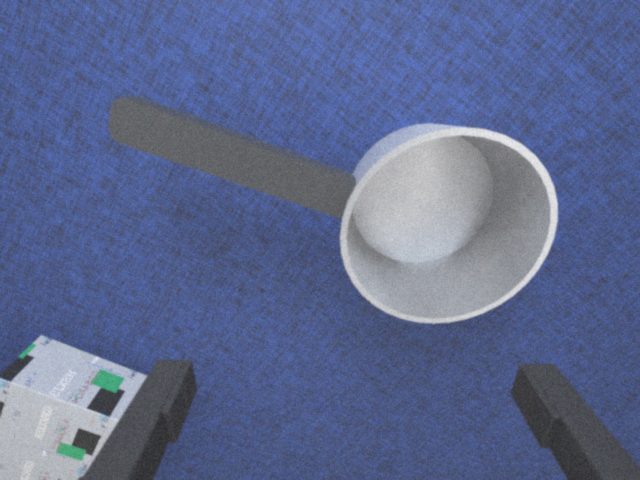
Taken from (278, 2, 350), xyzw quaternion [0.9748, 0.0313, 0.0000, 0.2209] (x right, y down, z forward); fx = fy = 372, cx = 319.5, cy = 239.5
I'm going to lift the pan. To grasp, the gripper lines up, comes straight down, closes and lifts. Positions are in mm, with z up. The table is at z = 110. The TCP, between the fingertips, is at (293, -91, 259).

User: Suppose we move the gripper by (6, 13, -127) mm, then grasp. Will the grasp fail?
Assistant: No.

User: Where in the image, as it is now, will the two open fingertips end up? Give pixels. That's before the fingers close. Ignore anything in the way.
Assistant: (267, 206) and (436, 207)
